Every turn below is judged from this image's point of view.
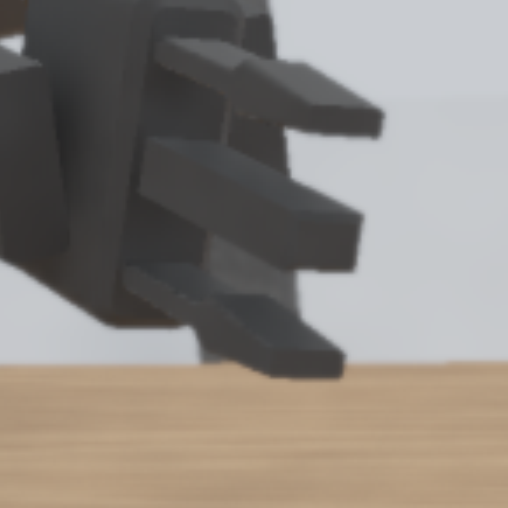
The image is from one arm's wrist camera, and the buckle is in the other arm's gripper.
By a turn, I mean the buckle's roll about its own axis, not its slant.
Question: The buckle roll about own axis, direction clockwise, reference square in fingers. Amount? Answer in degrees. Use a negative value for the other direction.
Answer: 16
